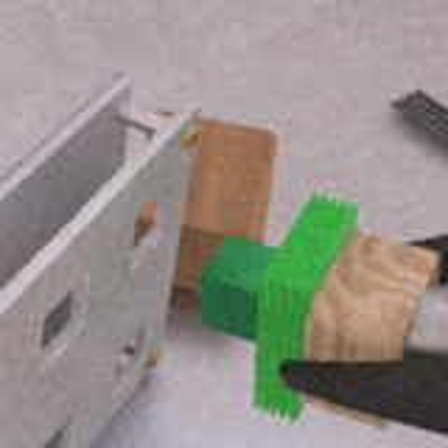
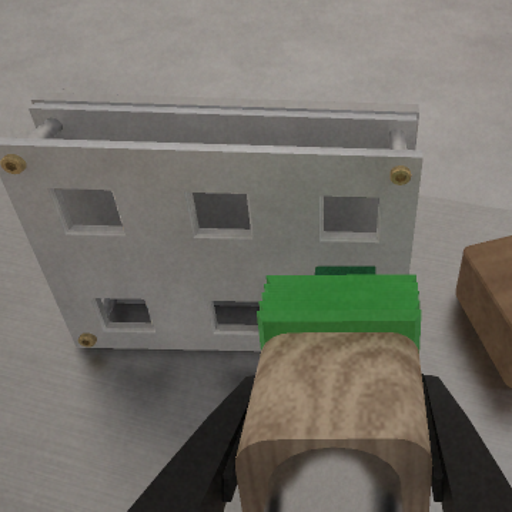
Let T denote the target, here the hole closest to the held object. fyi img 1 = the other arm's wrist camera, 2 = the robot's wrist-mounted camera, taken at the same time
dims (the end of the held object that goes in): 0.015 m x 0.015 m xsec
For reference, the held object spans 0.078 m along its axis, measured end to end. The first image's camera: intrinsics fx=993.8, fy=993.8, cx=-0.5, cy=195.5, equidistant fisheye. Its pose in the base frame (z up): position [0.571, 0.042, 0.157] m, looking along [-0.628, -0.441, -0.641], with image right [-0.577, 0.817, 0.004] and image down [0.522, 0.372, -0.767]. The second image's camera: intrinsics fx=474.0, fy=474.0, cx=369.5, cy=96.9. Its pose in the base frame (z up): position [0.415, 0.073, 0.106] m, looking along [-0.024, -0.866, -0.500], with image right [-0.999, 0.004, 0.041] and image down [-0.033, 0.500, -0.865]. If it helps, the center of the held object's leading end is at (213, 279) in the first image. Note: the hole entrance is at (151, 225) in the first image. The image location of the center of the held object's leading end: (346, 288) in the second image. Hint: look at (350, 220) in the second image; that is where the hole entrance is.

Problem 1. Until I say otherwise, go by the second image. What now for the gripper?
Swing the held object's rear end 9° farther from the camera, pivoting on its tip. Turn it 2° clockwise, as seen from its rear end. Move the held object 7.0 mm closer to the camera. Then slide it straight in.

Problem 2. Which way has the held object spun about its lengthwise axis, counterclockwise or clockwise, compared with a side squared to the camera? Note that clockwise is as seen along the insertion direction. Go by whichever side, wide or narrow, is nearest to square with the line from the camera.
counterclockwise

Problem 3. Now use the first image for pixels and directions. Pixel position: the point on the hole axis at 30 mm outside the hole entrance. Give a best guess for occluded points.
(272, 279)

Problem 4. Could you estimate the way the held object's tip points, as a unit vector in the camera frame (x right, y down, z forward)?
[-0.81, -0.25, 0.53]

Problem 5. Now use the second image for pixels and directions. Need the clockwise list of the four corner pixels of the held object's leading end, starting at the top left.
(317, 266), (374, 265), (374, 309), (319, 309)

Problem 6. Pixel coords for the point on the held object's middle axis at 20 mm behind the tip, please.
(342, 356)

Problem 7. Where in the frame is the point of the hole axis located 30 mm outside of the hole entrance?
(346, 316)

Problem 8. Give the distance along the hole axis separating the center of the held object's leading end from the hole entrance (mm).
17.0

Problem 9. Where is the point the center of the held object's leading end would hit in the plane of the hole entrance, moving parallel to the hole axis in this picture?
(348, 238)

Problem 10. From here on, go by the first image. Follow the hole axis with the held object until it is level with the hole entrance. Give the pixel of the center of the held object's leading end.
(147, 249)

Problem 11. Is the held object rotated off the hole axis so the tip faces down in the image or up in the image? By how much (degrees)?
6° down

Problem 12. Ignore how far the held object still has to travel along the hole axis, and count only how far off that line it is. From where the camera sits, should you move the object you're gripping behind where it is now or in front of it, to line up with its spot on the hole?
In front
